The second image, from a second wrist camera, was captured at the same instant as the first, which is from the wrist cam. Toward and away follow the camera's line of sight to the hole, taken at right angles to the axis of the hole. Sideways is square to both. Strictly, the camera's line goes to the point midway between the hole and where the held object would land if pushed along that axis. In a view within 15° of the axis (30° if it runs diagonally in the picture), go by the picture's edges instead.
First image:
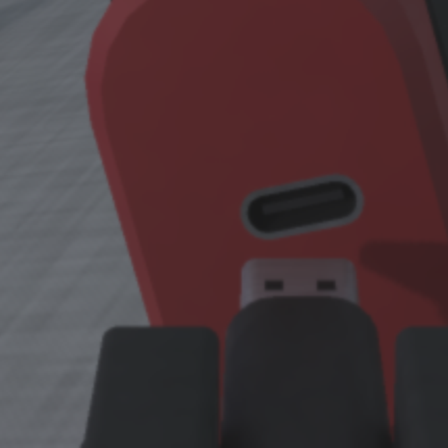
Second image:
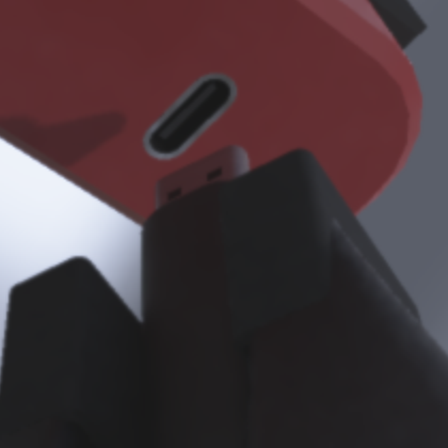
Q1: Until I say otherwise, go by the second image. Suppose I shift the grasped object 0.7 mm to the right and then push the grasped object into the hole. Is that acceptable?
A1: No. Swing the grasped object's rear end 8.6 degrees to the right and 4.0 degrees away from the viewer, pivoting on its leading end. Turn it 16.0 degrees anticlockwise, as seen from its rear end. Then make that move, and guide it straight in.
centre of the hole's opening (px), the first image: x=301, y=206
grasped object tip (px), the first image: x=298, y=270
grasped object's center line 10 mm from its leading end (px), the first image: x=303, y=368
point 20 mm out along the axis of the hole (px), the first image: x=270, y=359
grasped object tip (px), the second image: x=200, y=171
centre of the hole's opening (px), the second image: x=189, y=116
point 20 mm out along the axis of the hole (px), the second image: x=244, y=261
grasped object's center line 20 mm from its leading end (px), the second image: x=213, y=335
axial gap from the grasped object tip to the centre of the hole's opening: 8.4 mm
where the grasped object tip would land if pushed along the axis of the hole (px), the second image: x=180, y=116
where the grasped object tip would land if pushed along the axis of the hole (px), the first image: x=309, y=214
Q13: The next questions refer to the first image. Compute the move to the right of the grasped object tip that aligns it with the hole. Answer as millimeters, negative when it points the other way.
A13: -0.7
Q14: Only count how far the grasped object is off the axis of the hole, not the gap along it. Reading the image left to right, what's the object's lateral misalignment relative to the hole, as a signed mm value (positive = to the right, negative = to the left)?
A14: +0.7 mm
